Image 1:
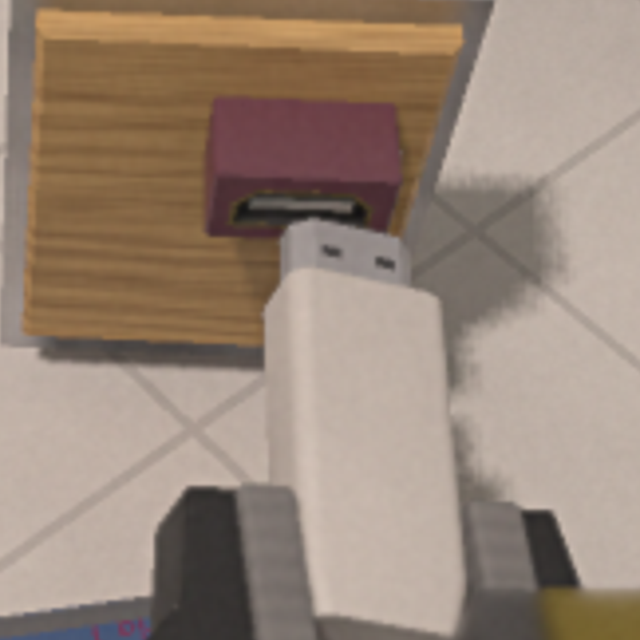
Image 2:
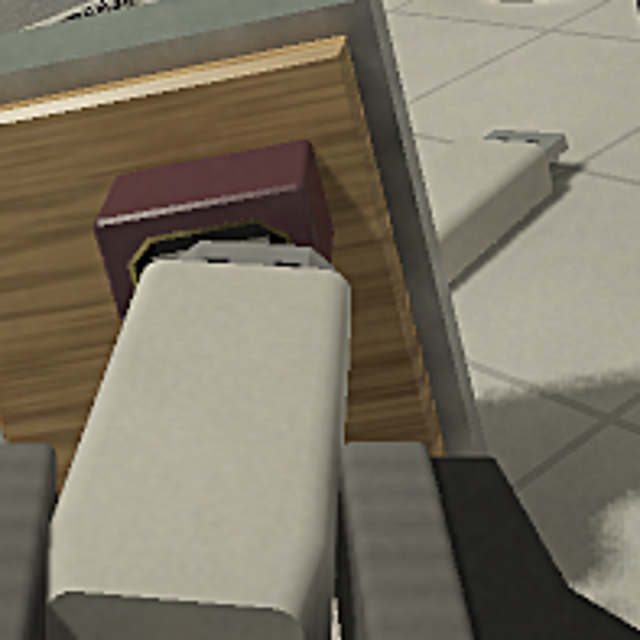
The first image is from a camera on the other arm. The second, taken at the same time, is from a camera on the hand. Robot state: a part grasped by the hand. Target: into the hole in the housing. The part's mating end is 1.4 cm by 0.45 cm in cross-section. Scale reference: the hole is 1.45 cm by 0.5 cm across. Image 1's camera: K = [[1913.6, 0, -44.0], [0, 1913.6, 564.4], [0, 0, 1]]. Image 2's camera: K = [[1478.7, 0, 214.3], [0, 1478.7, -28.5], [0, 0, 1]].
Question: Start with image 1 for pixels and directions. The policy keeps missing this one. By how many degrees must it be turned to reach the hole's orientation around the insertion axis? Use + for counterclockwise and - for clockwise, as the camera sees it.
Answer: 15°
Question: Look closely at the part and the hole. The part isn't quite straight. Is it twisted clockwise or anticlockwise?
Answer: clockwise
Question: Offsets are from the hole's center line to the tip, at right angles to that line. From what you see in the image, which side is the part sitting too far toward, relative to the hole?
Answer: The right
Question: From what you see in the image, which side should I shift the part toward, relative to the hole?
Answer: The left
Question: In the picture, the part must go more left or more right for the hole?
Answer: More left
